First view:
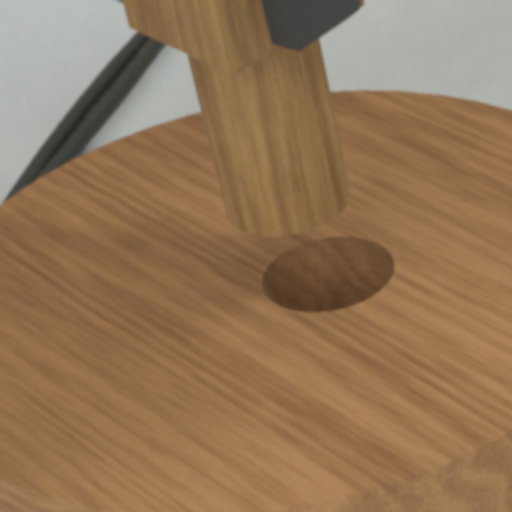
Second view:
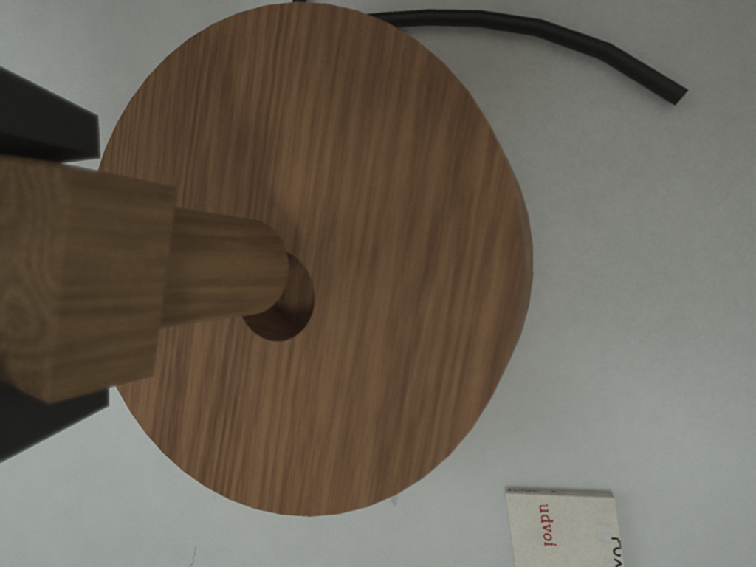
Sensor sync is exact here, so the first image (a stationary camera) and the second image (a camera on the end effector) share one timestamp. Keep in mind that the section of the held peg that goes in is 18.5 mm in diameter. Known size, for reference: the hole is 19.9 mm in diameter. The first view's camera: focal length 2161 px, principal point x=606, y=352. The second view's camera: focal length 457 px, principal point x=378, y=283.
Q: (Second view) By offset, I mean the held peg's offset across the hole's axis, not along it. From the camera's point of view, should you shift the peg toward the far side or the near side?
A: The far side
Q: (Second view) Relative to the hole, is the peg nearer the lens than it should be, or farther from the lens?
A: Nearer
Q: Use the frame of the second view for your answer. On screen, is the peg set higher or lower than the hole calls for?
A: higher
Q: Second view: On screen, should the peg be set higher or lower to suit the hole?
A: lower
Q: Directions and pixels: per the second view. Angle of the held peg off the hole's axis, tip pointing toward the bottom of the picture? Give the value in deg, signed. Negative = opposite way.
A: +1.1
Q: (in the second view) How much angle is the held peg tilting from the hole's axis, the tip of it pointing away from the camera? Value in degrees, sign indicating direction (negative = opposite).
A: -0.5
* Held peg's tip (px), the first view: x=288, y=201
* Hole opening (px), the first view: x=328, y=273
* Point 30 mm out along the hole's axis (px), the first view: x=294, y=97
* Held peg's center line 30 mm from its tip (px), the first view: x=247, y=20
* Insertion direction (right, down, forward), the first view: [0.08, 0.80, 0.59]
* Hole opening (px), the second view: x=274, y=295
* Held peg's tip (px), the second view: x=247, y=266
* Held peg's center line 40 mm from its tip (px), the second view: x=20, y=266
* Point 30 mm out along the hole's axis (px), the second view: x=162, y=310
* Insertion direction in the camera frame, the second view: [0.37, -0.05, 0.93]
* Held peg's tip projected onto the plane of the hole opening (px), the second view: x=278, y=266
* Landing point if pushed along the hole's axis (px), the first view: x=300, y=258
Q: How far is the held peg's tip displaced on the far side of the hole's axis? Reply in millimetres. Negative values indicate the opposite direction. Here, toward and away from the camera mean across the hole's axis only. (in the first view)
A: +5
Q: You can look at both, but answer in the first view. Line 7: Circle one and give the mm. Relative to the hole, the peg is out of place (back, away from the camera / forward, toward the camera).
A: Back, away from the camera, 5 mm
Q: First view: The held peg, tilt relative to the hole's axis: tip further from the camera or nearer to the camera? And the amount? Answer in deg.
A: Nearer, 0.4°
